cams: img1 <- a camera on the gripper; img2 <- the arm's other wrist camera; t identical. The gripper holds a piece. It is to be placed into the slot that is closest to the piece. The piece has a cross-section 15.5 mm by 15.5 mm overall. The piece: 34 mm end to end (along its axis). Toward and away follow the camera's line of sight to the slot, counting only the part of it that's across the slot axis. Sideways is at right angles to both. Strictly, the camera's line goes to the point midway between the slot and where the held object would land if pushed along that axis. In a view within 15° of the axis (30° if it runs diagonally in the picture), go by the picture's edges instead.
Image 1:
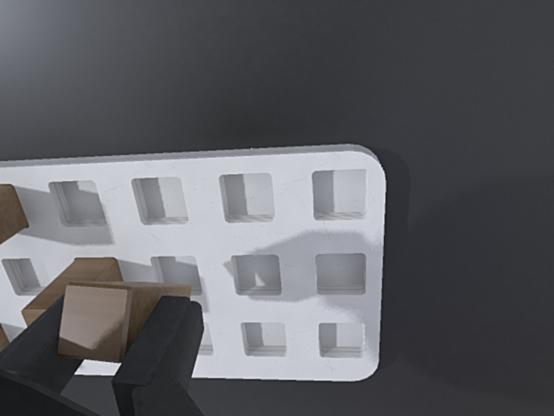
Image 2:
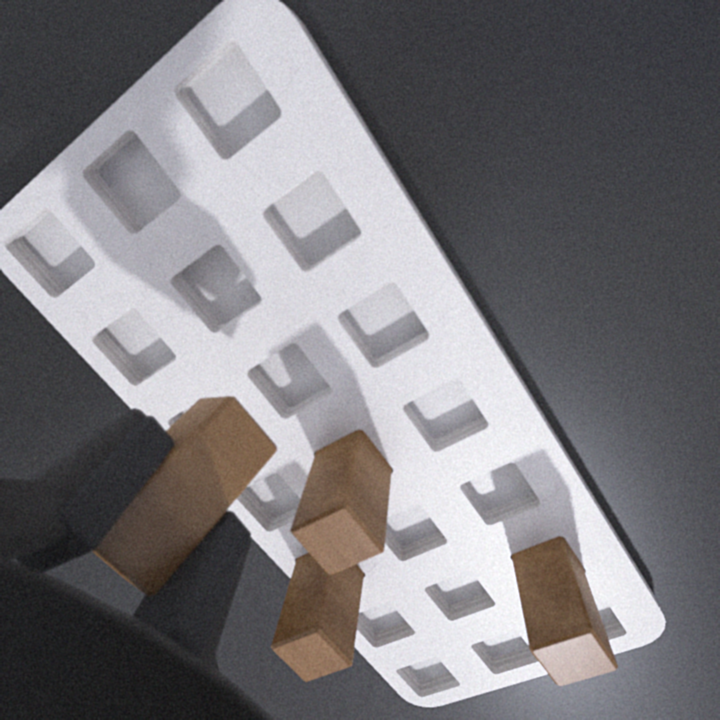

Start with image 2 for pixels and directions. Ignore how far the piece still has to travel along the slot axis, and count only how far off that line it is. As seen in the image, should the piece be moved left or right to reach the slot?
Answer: Right
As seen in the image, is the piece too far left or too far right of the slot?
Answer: Too far left
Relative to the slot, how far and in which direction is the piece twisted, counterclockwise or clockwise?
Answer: It's twisted 3.6° clockwise.
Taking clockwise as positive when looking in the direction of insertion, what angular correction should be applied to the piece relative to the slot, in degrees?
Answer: -3.6°
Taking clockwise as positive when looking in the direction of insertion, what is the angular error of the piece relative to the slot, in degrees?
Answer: 3.6°
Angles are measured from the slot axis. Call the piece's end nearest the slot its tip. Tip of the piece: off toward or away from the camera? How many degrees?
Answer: Toward, 32.6°
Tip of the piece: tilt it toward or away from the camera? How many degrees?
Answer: Away, 32.6°
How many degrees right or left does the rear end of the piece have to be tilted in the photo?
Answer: 12.8° right.
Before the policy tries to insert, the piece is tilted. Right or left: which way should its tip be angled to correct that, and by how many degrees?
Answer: Left, 12.8 degrees
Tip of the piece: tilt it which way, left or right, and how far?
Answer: 12.8° to the left
